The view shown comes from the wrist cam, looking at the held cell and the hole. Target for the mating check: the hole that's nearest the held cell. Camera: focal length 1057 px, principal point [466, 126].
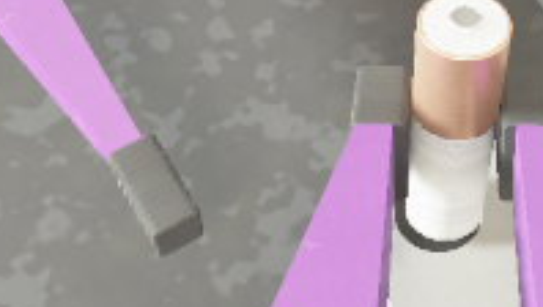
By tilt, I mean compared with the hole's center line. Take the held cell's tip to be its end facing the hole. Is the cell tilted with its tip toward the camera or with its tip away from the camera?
It's tilted 6° with its tip toward the camera.
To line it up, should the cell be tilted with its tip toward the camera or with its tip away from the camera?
Tilt it 6° with its tip away from the camera.
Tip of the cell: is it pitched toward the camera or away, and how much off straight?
Toward, 6°
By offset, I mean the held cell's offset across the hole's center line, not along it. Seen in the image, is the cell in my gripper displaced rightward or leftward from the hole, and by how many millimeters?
Rightward, 1.0 mm
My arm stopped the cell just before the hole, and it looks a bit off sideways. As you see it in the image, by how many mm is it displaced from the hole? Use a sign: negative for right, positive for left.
-1.0 mm
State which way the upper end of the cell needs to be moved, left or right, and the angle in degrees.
Left, 3 degrees
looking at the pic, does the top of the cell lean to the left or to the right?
right
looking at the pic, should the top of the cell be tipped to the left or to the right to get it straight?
left
